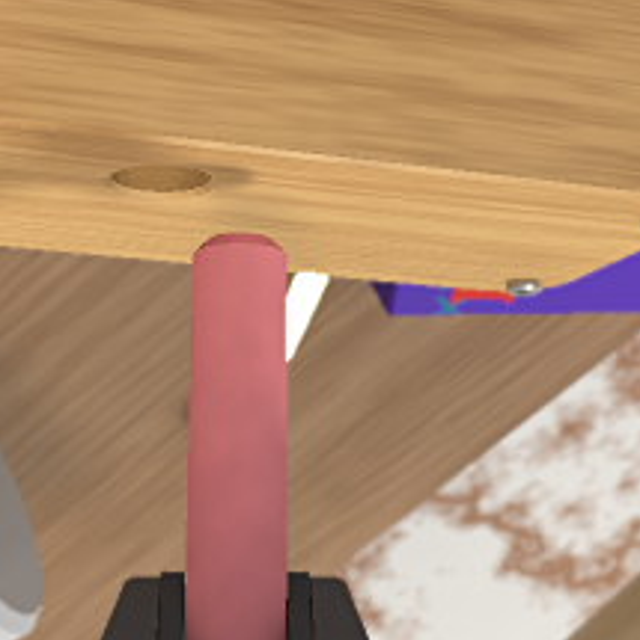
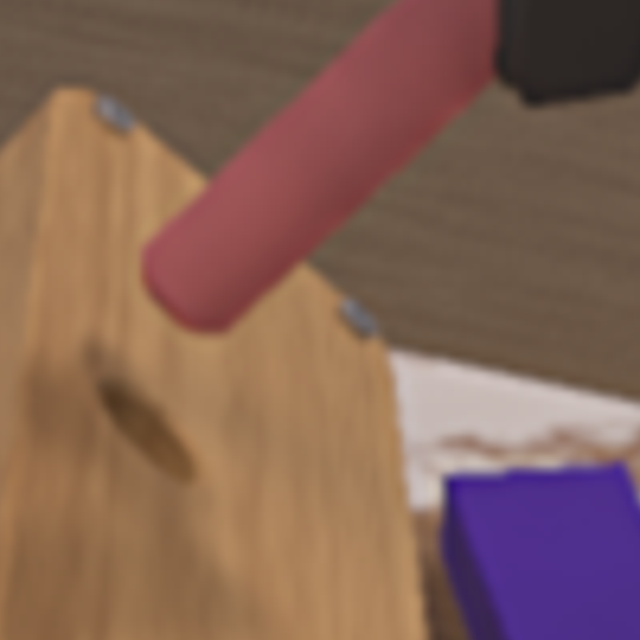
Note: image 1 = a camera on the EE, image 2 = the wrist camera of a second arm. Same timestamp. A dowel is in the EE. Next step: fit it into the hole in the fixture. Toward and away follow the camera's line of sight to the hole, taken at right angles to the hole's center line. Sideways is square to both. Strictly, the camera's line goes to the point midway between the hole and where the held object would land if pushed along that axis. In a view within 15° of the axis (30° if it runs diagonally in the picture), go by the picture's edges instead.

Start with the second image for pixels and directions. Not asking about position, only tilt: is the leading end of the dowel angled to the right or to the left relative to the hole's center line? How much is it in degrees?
2° left
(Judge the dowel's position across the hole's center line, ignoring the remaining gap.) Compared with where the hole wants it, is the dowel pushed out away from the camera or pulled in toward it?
Pushed out
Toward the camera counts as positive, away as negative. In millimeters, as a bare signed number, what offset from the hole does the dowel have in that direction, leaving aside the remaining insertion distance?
-5.2
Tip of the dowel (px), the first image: x=240, y=240
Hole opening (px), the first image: x=161, y=182
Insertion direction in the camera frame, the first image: [0.00, -0.93, 0.37]
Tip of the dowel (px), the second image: x=171, y=303
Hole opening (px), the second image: x=153, y=430
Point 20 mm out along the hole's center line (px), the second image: x=344, y=238
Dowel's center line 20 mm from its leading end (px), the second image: x=366, y=115
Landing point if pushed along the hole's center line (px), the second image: x=116, y=359
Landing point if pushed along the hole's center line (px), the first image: x=240, y=178
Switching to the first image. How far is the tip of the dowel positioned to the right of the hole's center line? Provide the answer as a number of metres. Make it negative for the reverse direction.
+0.0074
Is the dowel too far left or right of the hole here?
right
